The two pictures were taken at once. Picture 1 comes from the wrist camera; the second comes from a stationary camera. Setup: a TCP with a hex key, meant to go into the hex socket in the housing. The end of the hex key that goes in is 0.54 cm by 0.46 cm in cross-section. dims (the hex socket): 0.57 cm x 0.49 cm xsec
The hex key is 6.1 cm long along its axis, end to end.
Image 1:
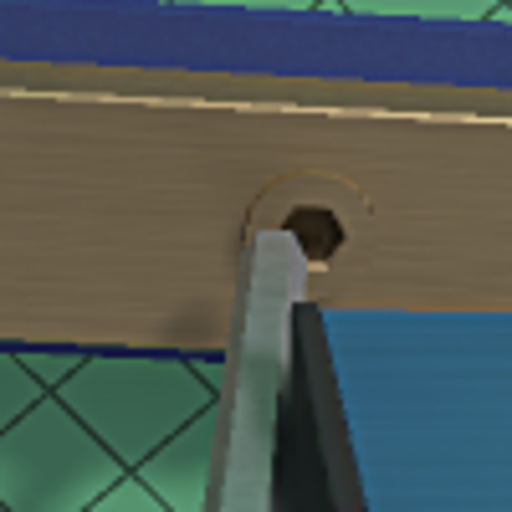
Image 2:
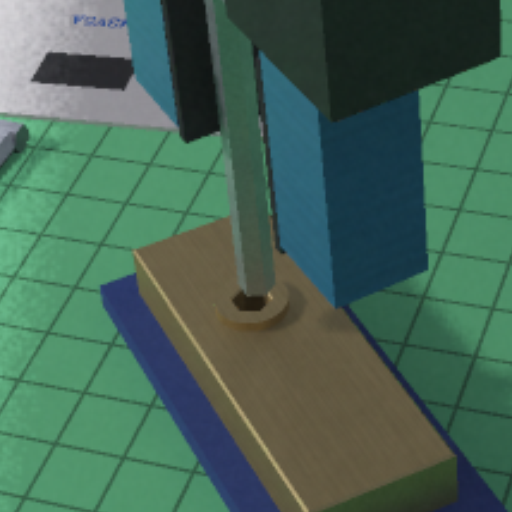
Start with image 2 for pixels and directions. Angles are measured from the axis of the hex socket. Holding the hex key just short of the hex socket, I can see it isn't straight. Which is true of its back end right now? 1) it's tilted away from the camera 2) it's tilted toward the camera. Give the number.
2
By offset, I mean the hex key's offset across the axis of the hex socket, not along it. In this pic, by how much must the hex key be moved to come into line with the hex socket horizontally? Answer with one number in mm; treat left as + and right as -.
+1.1 mm
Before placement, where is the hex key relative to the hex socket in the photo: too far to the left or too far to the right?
It's too far to the right.
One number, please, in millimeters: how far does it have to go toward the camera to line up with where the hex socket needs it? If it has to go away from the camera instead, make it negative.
-3.3 mm
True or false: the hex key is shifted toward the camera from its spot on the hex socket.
True
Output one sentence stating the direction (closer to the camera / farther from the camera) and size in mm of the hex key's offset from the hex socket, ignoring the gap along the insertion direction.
The hex key is 3.3 mm closer to the camera.
